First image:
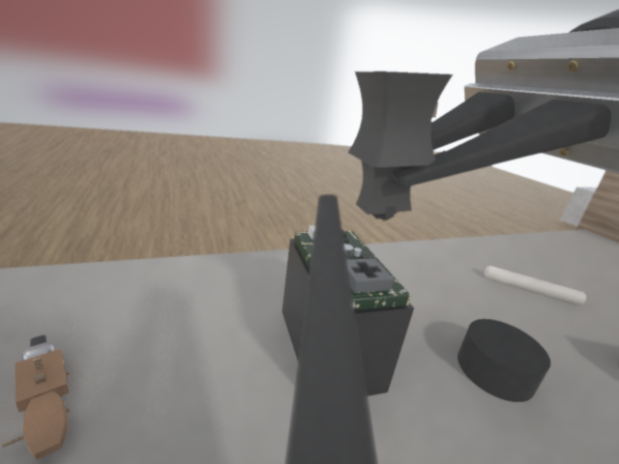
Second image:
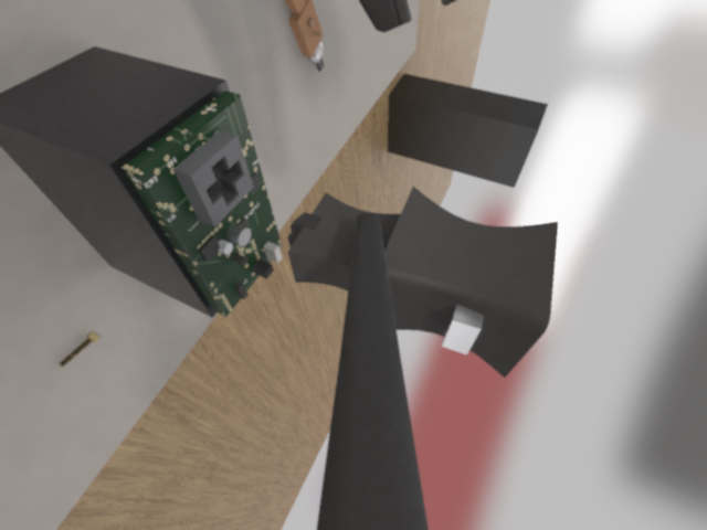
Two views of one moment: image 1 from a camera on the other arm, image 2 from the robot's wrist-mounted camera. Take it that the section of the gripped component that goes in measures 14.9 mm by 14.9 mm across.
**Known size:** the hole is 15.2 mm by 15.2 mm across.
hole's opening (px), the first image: (366, 269)
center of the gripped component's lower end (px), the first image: (381, 217)
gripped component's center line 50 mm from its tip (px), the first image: (395, 118)
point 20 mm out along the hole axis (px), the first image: (374, 236)
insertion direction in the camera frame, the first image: [-0.13, 0.91, 0.40]
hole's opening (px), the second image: (226, 182)
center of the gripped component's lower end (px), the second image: (293, 231)
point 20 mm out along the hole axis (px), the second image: (277, 200)
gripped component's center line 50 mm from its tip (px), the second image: (457, 280)
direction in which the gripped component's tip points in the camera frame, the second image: [-0.93, -0.28, 0.23]
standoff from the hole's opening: 28 mm
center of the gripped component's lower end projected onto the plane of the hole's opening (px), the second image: (220, 203)
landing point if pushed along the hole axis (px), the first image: (371, 264)
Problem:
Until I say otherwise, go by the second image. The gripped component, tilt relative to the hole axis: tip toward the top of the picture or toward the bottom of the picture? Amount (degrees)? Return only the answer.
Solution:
down, 4°
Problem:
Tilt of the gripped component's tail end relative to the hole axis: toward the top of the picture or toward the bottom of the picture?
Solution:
up
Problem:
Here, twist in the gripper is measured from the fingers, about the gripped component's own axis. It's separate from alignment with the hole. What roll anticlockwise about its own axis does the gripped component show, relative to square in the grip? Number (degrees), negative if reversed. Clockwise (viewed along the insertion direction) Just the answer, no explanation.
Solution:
0
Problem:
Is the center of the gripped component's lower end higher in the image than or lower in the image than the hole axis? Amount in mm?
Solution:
lower, 7 mm
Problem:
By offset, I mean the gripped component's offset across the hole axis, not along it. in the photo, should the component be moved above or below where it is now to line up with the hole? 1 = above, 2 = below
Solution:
1
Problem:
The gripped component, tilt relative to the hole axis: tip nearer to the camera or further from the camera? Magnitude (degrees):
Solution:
nearer, 4°
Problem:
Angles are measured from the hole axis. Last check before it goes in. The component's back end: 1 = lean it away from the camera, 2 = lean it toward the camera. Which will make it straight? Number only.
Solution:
2
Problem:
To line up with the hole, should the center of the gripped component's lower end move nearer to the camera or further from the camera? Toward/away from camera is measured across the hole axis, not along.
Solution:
nearer
